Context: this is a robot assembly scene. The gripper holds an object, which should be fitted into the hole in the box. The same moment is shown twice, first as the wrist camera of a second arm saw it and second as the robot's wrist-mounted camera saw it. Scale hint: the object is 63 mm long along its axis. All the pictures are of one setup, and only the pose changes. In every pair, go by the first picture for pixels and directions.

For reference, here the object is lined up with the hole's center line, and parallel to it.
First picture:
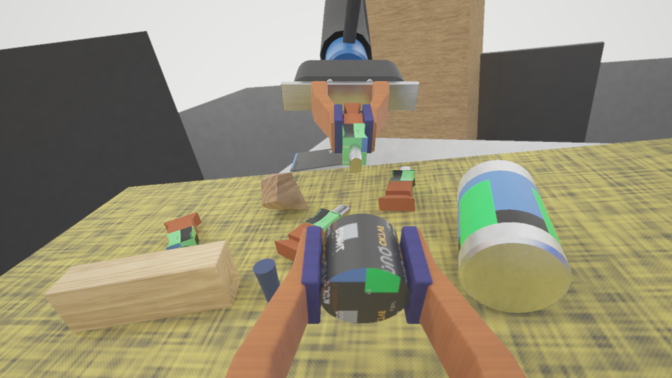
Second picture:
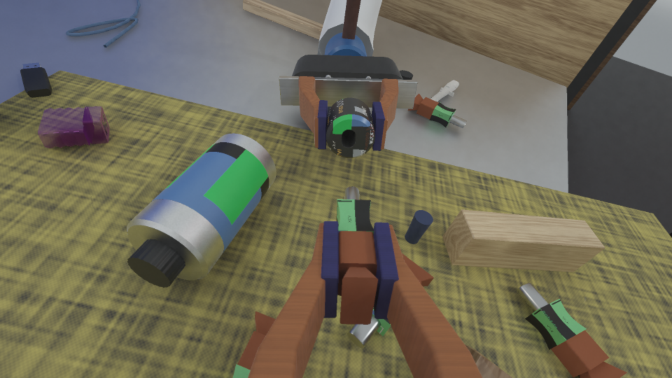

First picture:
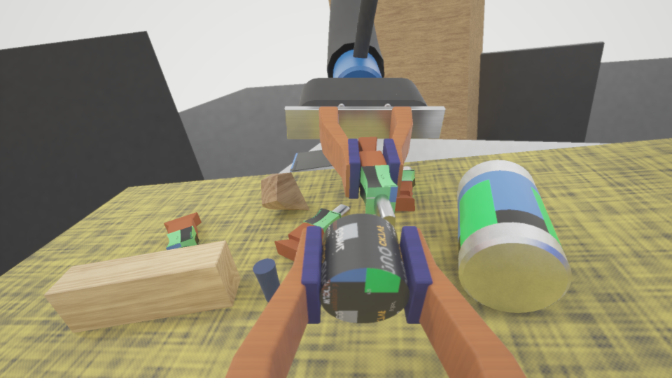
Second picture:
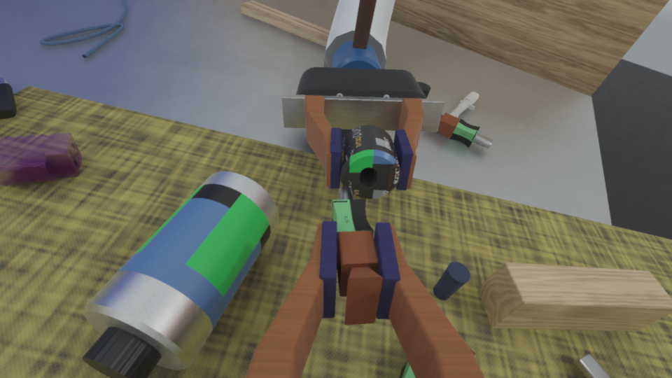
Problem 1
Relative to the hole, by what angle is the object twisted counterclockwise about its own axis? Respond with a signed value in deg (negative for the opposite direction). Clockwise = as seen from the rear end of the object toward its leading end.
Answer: 0
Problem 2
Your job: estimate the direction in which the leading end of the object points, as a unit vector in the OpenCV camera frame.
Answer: [0.09, 0.58, -0.81]

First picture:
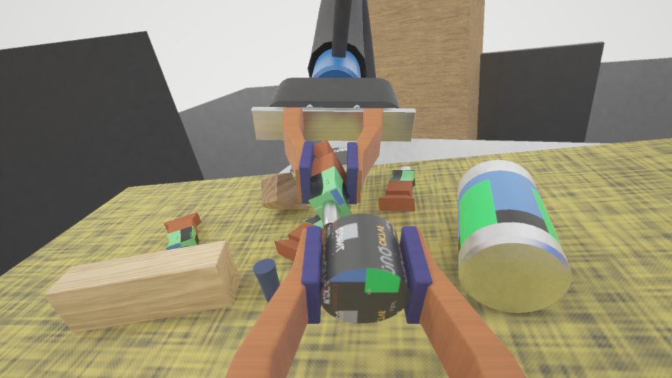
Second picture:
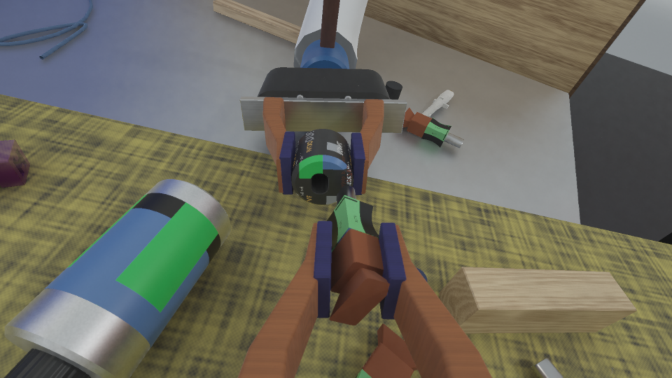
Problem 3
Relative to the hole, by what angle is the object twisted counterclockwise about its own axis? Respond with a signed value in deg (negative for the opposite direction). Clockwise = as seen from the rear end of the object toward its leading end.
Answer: -26
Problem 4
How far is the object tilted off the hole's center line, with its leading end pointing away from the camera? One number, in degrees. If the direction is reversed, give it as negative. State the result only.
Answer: -1
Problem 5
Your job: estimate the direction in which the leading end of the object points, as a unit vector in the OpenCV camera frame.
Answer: [0.05, 0.57, -0.82]

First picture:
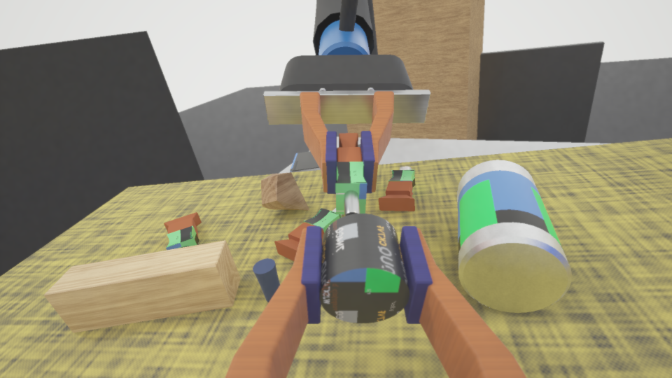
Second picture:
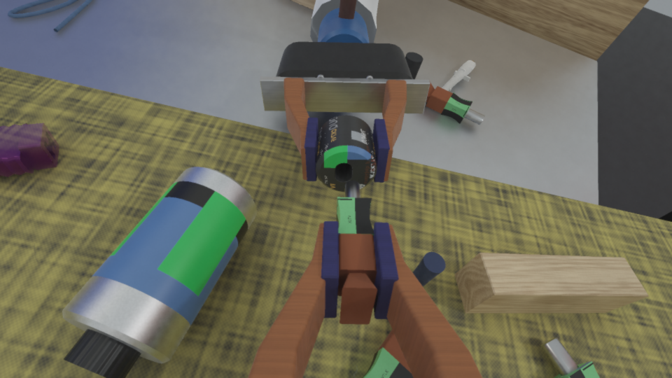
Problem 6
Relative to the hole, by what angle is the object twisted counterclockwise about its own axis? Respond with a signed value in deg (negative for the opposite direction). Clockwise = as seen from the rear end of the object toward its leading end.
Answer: -1
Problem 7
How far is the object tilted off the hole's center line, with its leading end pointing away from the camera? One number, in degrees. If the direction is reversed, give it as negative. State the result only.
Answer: 0
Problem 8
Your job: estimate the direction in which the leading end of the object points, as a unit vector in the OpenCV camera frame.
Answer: [0.00, 0.59, -0.81]

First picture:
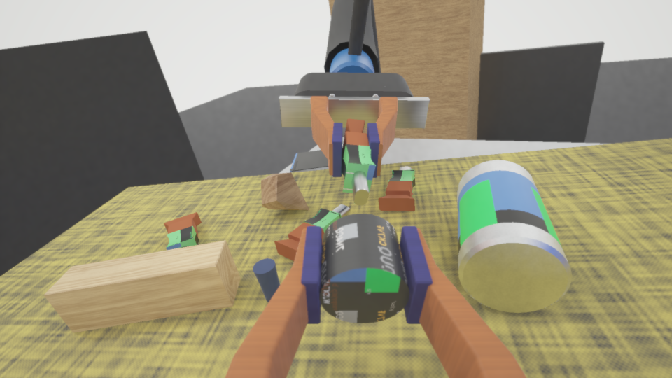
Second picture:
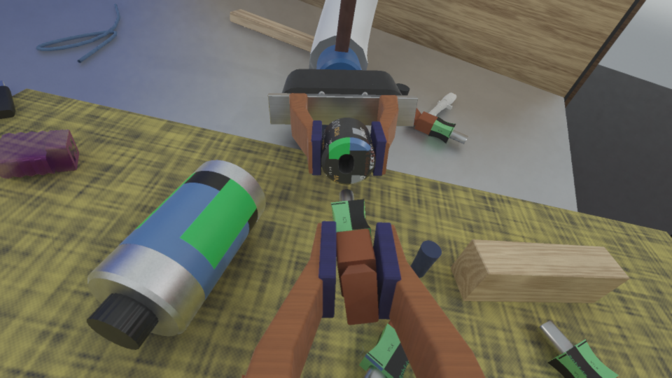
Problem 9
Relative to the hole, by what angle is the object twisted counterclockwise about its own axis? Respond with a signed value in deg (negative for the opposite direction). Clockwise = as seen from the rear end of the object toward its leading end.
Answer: 7
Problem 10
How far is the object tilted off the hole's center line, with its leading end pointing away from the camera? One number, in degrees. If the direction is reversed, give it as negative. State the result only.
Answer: 2
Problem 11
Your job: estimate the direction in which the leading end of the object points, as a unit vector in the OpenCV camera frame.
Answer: [0.03, 0.61, -0.79]
